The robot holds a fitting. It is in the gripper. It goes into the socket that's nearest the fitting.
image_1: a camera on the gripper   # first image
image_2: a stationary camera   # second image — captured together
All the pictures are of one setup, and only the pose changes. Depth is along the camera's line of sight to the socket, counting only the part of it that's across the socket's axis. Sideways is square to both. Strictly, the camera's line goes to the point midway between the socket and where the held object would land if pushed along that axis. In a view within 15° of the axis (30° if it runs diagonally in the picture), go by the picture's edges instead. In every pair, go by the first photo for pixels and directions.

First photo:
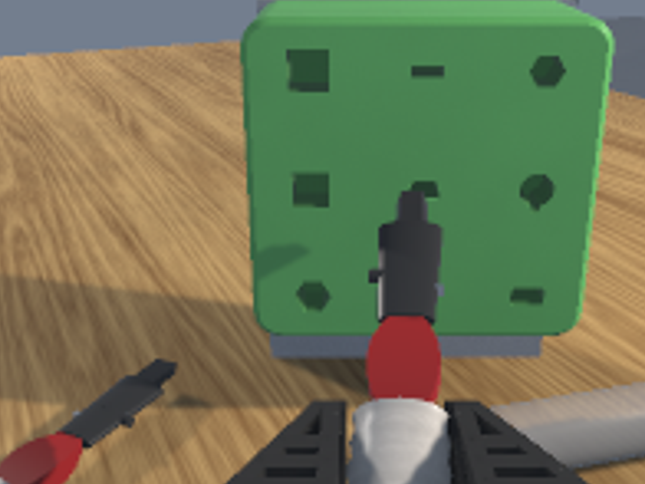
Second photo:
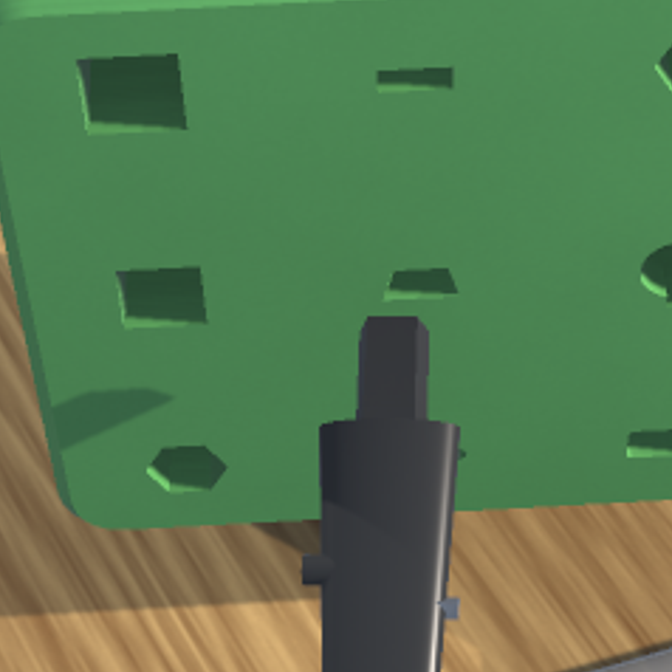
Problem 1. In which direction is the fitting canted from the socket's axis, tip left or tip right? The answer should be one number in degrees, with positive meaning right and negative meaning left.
9
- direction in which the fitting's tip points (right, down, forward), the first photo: [0.09, -0.65, 0.75]

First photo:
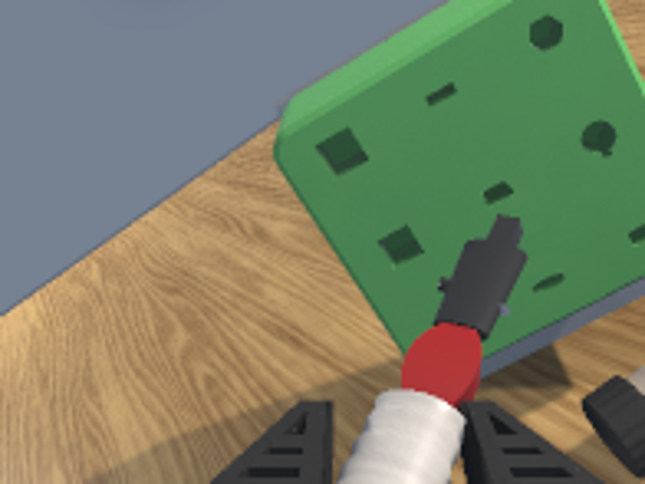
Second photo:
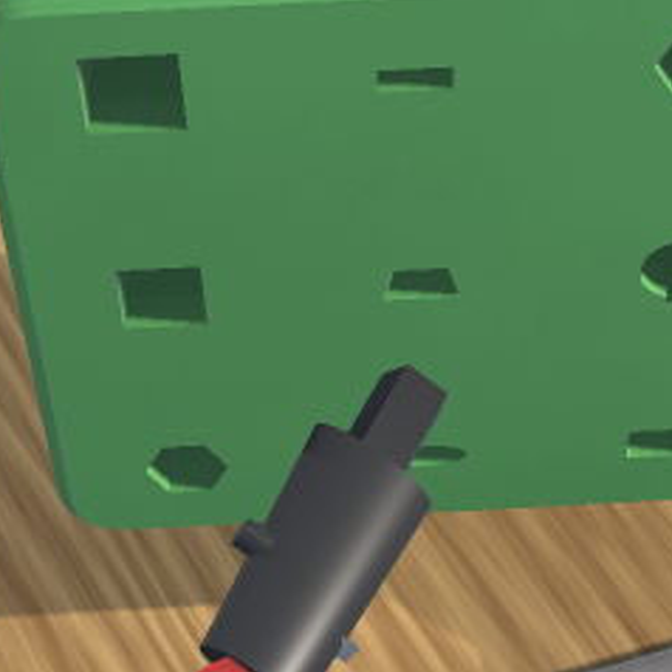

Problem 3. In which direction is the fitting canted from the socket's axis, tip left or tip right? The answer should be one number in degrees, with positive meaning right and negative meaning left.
27
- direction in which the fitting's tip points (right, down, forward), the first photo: [0.39, -0.56, 0.74]
